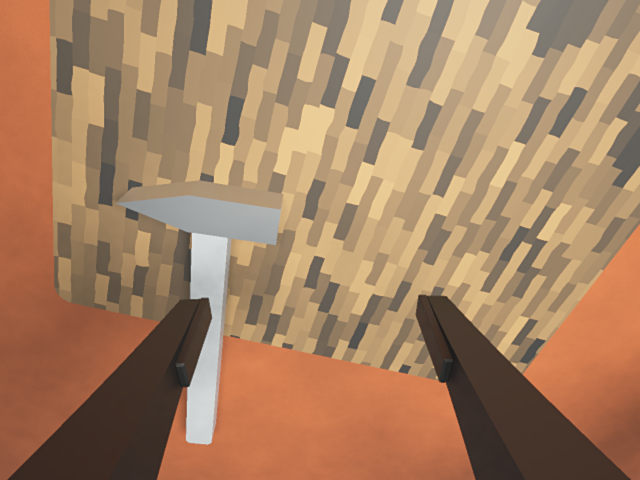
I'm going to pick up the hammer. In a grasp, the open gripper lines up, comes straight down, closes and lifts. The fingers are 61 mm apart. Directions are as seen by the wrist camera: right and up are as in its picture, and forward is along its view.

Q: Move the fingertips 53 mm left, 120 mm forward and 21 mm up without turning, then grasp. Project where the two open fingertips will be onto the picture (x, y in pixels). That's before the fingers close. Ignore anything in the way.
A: (177, 238) and (279, 236)

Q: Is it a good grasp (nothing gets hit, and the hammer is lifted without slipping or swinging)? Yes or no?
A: No
